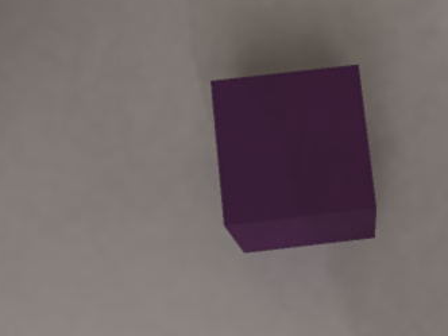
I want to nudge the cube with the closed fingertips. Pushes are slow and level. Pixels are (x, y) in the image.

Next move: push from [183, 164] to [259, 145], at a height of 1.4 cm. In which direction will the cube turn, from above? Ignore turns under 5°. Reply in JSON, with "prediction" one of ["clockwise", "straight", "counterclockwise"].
{"prediction": "clockwise"}
